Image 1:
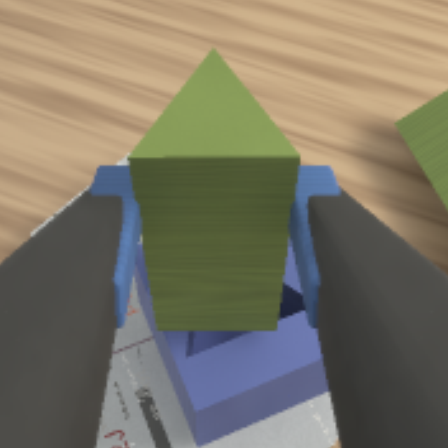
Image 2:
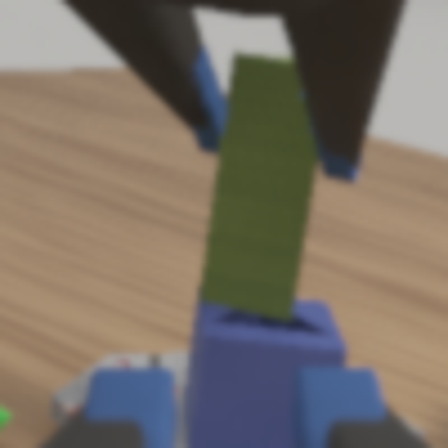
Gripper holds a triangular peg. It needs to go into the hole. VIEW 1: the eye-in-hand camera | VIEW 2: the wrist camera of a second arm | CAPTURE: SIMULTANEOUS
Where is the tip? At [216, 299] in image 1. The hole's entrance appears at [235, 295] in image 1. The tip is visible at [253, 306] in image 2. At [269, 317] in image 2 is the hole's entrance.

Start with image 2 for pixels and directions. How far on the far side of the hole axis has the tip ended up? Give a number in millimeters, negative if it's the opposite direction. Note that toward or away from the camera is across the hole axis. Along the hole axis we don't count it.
-0.9
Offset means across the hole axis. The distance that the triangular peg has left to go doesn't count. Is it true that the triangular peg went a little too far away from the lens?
No
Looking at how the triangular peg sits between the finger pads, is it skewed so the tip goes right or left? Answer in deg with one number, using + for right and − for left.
+1
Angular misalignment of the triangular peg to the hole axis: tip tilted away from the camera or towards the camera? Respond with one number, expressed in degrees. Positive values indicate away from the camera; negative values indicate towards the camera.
-4
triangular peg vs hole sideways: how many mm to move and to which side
4.5 mm, right
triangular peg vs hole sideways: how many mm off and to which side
4.5 mm, left
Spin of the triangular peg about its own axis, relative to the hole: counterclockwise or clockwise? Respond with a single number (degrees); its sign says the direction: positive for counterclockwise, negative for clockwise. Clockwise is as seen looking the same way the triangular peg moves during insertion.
-23
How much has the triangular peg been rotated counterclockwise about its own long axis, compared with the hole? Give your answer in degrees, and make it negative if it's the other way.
-23
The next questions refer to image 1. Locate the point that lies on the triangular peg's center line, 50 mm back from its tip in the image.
[214, 160]
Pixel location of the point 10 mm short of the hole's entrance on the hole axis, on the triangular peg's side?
[237, 276]
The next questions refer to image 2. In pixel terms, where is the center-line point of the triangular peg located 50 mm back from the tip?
[283, 105]
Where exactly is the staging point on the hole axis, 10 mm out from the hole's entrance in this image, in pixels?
[275, 279]
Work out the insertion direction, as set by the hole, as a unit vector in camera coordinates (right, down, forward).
[-0.14, 0.92, 0.36]
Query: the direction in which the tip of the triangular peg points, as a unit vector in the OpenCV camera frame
[-0.14, 0.94, 0.30]
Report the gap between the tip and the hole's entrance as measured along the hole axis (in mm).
2.6 mm
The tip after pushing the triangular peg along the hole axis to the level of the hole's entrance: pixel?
[251, 316]
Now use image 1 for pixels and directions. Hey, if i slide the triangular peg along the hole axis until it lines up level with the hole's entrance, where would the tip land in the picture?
[216, 304]
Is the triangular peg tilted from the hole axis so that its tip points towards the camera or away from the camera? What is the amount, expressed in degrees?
Towards, 3°
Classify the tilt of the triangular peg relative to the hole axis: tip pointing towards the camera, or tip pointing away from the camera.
Towards
